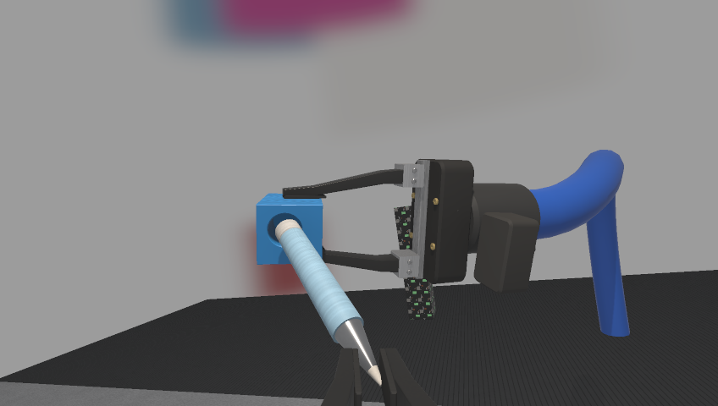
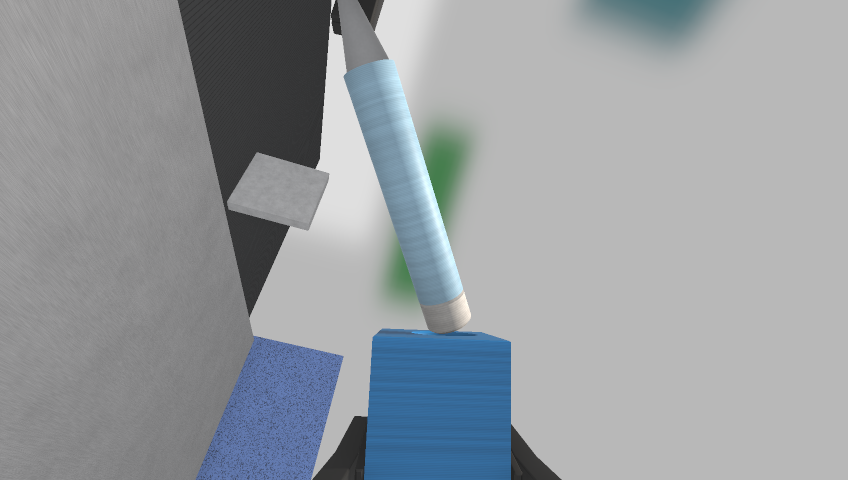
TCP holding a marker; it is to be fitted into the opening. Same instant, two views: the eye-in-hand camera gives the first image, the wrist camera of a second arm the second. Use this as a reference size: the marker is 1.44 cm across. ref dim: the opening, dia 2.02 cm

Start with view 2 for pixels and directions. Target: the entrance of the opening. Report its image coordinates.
(444, 333)

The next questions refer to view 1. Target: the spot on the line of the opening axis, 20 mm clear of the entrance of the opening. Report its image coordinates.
(281, 238)

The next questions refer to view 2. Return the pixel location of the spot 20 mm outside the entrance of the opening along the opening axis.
(446, 271)

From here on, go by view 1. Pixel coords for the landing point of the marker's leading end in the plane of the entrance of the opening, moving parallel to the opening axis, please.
(287, 227)

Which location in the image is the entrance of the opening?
(284, 230)

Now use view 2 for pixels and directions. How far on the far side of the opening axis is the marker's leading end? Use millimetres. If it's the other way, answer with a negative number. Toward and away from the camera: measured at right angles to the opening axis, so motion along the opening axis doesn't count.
-1

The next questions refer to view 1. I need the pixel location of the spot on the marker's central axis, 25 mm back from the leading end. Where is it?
(301, 253)

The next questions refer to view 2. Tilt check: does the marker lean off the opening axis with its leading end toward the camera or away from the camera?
Away

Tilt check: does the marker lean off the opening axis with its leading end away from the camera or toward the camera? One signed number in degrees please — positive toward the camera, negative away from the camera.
-26

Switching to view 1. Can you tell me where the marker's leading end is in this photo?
(286, 228)

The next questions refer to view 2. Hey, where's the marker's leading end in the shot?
(450, 323)

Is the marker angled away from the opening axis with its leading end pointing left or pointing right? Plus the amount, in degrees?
18° right

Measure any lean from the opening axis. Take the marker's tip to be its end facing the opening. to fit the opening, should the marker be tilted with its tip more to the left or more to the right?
left

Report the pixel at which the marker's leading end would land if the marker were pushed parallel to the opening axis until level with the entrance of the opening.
(449, 333)
